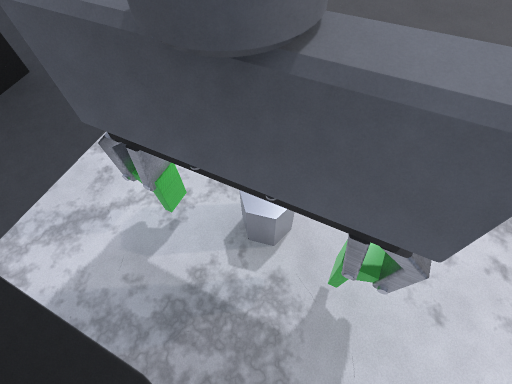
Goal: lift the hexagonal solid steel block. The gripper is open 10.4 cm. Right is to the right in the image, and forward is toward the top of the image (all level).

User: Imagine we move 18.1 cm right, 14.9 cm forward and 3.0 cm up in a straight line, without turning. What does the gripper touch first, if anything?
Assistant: Nothing
